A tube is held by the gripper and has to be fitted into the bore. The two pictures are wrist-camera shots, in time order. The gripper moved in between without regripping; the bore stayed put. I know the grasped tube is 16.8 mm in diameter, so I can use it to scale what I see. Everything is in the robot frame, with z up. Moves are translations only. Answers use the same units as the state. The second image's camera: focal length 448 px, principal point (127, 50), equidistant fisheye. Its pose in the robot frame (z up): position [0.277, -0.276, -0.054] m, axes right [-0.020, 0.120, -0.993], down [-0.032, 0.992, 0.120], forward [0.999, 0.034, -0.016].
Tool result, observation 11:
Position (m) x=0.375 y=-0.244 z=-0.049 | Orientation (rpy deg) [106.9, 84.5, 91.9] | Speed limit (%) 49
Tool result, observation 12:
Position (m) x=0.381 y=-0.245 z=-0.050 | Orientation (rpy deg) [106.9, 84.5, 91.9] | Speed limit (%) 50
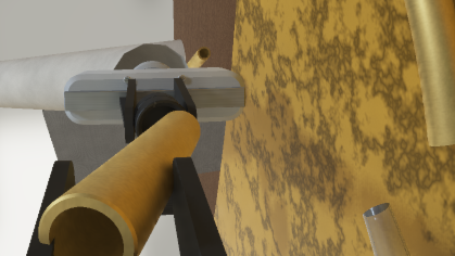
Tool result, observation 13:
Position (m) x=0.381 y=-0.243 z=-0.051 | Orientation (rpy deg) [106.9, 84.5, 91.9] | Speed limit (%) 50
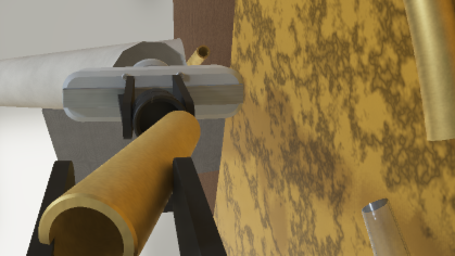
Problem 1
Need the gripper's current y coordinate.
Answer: -0.243 m

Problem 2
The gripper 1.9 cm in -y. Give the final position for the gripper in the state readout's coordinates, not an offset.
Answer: x=0.381 y=-0.262 z=-0.051
